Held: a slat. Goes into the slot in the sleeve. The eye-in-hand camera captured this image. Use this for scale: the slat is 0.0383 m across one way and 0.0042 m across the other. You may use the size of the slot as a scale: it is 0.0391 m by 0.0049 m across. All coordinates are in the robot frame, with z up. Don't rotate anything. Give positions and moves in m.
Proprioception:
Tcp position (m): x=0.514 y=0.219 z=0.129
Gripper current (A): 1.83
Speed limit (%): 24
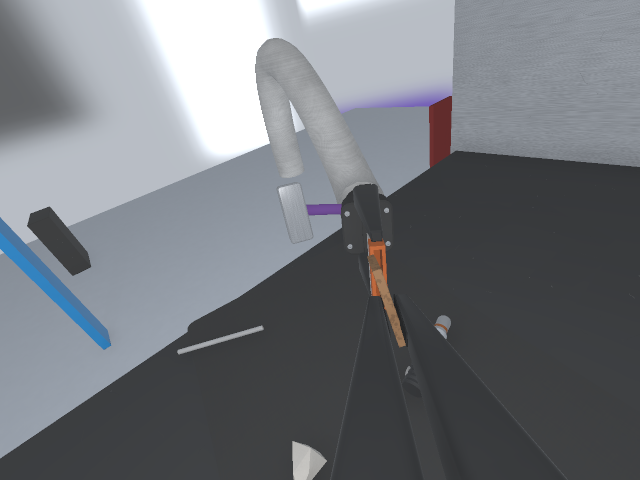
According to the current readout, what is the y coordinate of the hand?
0.219 m
